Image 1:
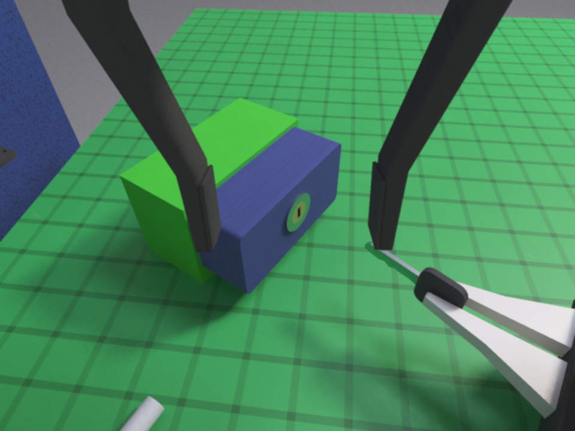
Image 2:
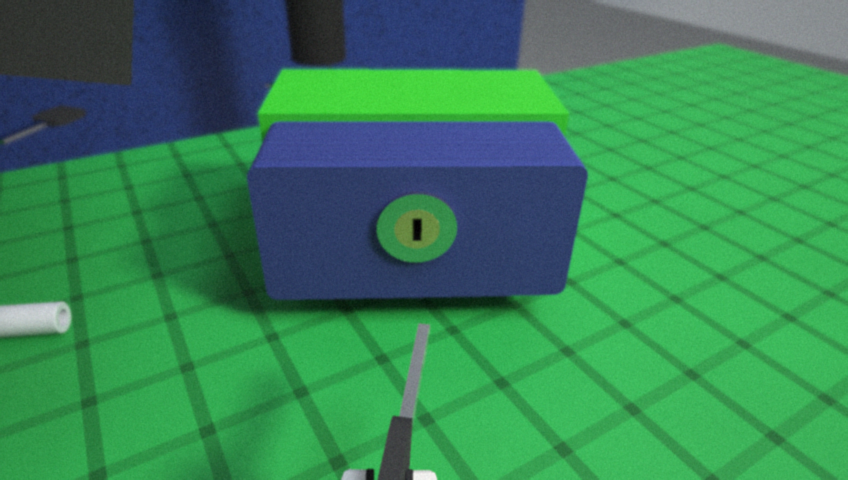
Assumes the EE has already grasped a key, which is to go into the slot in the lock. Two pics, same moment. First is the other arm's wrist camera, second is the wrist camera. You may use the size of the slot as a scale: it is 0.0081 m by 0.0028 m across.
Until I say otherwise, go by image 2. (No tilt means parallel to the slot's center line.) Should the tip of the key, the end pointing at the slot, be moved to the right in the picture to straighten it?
No
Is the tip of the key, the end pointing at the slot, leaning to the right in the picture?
Yes
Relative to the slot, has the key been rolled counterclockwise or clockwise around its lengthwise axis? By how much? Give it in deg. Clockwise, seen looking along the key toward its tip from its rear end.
2.0° clockwise
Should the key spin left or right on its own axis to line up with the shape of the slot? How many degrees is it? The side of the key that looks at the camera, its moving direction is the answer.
2.0° left
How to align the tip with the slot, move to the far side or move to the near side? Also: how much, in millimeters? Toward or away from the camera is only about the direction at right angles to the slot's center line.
0.0 mm
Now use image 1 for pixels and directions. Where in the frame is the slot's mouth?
[298, 212]
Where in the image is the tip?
[366, 244]
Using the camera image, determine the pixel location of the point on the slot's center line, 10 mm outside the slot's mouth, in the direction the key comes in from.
[313, 219]
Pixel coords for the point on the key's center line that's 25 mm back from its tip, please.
[405, 271]
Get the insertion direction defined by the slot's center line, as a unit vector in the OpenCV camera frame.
[-0.82, -0.40, 0.41]
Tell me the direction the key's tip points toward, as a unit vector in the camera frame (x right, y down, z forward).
[-0.70, -0.50, 0.51]
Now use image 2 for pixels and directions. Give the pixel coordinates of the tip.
[424, 327]
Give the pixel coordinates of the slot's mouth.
[417, 229]
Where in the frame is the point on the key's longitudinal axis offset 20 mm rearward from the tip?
[412, 393]
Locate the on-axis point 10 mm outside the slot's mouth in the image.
[418, 248]
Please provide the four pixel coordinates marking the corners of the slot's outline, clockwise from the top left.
[412, 218], [422, 218], [421, 240], [412, 240]
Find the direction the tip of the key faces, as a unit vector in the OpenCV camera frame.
[0.13, -0.54, 0.83]
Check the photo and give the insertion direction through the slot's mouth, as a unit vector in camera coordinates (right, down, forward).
[-0.05, -0.55, 0.83]
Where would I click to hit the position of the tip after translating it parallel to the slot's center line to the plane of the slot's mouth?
[417, 229]
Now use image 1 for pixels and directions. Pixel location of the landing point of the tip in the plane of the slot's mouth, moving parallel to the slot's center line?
[298, 212]
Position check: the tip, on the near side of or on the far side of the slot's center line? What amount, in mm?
0.0 mm
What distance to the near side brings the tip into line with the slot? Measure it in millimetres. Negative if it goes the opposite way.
0.0
